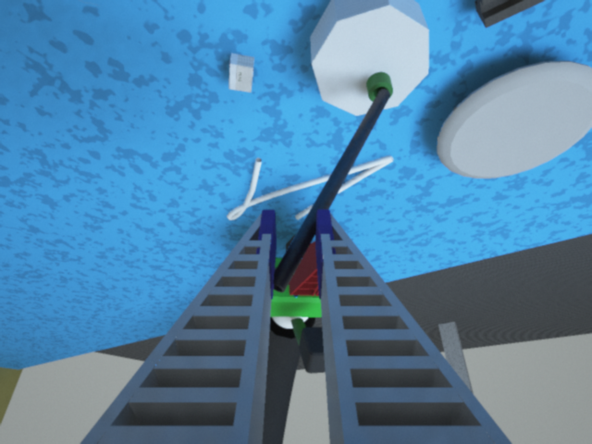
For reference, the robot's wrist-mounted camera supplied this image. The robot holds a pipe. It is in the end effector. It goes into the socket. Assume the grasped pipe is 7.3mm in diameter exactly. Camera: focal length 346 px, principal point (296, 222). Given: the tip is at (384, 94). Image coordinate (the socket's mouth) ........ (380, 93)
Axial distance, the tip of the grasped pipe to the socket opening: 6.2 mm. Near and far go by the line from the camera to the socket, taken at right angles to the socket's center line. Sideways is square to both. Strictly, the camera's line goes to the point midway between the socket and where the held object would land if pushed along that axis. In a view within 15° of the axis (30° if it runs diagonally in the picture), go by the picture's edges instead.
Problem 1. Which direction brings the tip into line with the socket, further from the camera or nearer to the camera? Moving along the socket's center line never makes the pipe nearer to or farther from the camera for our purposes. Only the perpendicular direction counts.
further
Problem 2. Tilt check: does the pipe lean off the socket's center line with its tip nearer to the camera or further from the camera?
further
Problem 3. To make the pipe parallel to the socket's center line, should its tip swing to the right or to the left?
left
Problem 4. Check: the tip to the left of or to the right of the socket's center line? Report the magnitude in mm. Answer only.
right, 2 mm
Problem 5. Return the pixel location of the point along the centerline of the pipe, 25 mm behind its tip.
(369, 120)
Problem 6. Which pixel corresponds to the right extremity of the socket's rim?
(387, 91)
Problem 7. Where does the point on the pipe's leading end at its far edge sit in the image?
(384, 100)
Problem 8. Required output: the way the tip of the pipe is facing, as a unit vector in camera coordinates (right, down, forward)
[0.44, -0.74, 0.50]
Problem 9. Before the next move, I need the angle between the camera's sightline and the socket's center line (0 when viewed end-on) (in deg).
39°
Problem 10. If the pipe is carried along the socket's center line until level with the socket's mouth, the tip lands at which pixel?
(382, 87)
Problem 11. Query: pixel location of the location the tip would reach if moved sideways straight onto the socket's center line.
(382, 100)
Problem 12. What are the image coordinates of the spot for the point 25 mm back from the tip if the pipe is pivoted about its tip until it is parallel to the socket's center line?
(390, 124)
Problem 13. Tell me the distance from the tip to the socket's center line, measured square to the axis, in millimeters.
4 mm
